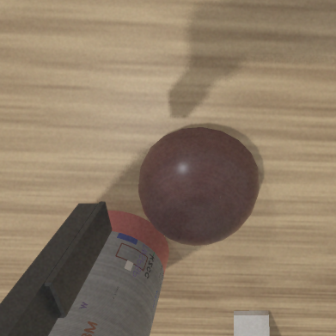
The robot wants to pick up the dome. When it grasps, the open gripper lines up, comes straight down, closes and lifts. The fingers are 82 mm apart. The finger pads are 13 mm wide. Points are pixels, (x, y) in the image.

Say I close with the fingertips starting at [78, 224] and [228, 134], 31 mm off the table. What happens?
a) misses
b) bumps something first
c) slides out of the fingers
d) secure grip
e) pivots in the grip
a
